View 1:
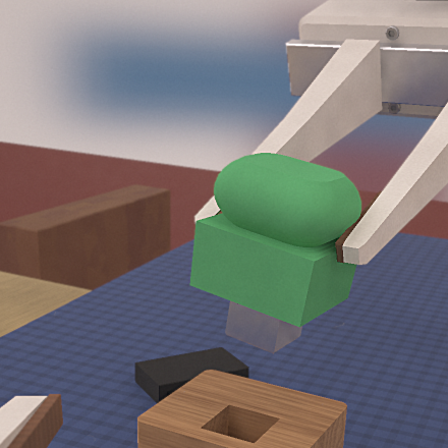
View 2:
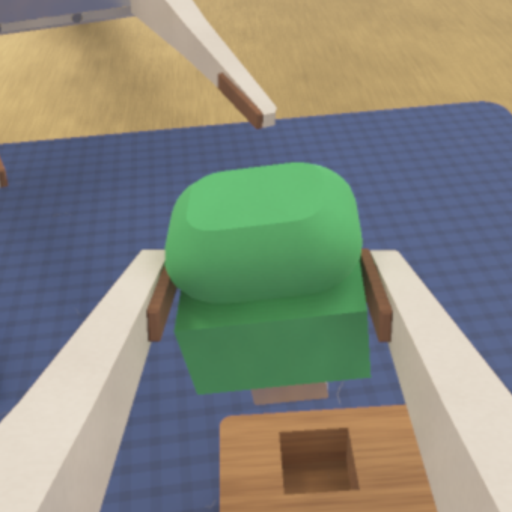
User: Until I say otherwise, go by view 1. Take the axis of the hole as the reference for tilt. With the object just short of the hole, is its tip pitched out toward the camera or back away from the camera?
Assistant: Back away from the camera
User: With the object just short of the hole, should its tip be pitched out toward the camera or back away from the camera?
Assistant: Out toward the camera
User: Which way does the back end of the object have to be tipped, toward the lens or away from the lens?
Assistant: Away from the lens
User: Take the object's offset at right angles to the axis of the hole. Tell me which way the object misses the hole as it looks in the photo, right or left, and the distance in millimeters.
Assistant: Right, 5.2 millimeters
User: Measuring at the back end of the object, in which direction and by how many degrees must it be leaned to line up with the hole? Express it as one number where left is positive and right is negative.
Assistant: +7°
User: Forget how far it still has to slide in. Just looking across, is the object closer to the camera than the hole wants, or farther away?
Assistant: closer
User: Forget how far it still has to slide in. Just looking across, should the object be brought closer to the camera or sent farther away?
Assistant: farther away
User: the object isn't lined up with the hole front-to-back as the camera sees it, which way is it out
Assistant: forward, toward the camera
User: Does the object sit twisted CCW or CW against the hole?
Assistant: It sits twisted 4° CW.
